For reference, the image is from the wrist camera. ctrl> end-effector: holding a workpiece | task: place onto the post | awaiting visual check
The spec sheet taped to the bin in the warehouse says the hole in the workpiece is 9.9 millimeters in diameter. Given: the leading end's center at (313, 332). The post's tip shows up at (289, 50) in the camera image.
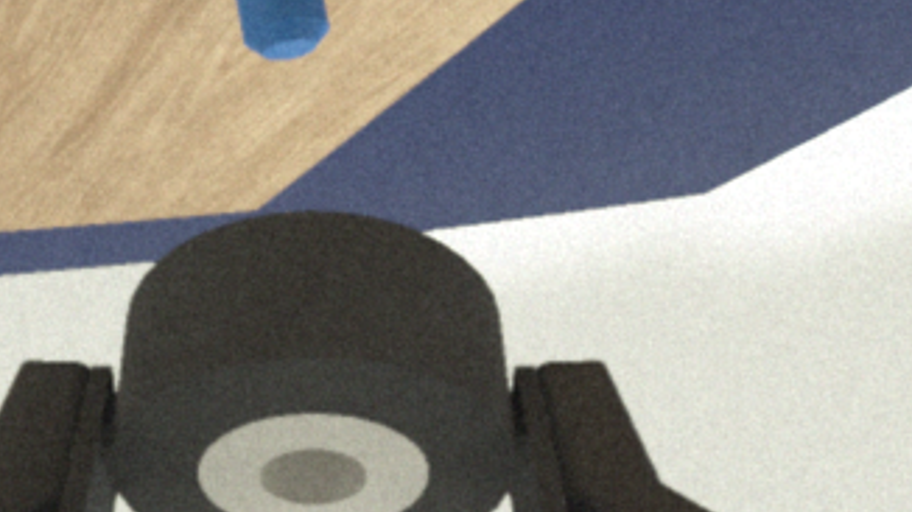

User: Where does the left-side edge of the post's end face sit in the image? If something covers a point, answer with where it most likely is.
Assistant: (263, 55)
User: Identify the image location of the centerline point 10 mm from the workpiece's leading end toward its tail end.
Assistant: (313, 414)
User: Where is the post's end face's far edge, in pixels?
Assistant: (291, 59)
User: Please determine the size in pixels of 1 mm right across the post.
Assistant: 9.6
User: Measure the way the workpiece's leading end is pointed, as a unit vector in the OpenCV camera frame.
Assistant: [0.00, -0.63, 0.78]
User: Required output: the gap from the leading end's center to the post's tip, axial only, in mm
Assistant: 29 mm
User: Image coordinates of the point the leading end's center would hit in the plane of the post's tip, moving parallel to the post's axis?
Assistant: (262, 62)
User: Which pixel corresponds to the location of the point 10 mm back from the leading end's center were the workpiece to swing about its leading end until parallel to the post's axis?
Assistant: (332, 429)
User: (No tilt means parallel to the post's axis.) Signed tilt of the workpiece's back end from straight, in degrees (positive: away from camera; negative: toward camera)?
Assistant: -31°
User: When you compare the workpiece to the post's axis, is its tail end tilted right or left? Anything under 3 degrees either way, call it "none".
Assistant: Left
